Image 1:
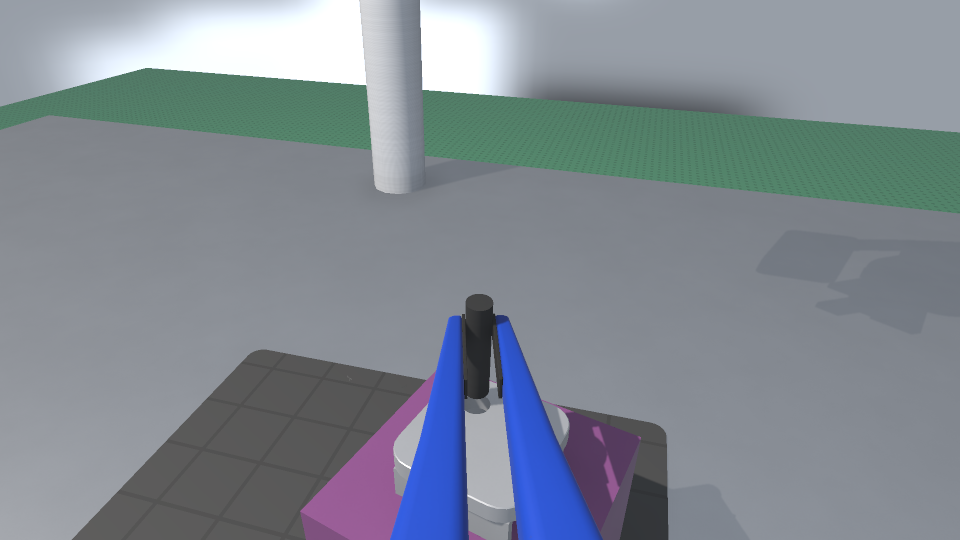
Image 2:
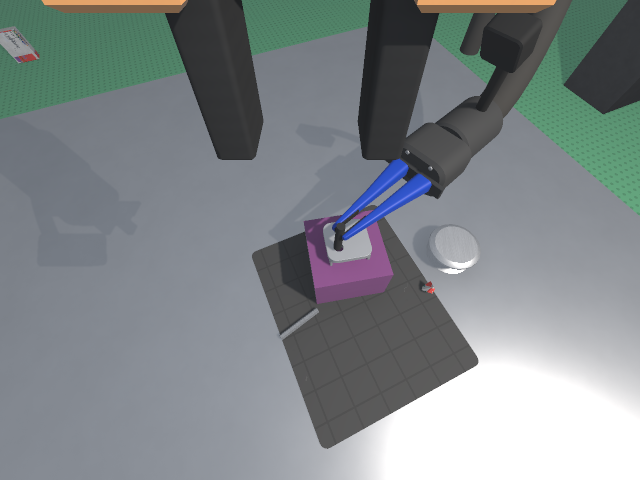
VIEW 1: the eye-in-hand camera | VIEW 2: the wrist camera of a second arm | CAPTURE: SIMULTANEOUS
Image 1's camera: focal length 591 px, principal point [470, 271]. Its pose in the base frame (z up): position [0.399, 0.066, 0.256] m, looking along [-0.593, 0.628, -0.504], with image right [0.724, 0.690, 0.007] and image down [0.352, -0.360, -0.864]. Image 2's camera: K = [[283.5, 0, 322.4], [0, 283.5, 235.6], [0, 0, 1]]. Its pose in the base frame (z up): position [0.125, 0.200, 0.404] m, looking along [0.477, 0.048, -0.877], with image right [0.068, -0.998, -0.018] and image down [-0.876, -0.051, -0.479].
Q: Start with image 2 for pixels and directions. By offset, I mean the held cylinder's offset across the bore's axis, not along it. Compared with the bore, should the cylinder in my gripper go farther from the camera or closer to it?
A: It should go farther from the camera.

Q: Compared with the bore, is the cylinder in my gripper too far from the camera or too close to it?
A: It's too close to the camera.

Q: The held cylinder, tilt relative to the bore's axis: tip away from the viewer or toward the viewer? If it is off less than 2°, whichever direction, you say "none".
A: toward

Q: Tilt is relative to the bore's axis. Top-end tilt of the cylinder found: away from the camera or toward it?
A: The top end is tilted 4° away from the camera.

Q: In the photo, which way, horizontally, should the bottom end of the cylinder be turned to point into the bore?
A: Right

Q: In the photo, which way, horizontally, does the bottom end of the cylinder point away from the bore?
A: Left

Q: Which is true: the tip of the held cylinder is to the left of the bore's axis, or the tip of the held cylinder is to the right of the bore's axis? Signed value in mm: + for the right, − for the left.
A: -2.2

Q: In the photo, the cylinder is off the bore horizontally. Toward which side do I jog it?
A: The right side
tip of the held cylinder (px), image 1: [476, 389]
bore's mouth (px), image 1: [476, 404]
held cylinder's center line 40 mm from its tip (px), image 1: [479, 312]
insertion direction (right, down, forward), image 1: [-0.01, 0.86, 0.50]
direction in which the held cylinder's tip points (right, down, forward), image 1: [-0.02, 0.81, 0.58]
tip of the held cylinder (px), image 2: [337, 247]
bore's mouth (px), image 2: [339, 247]
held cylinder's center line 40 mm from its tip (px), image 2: [340, 228]
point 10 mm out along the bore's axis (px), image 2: [339, 243]
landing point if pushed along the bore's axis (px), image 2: [337, 248]
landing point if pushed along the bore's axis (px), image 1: [476, 399]

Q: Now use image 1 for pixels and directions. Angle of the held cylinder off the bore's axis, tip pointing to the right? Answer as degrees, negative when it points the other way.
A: -1
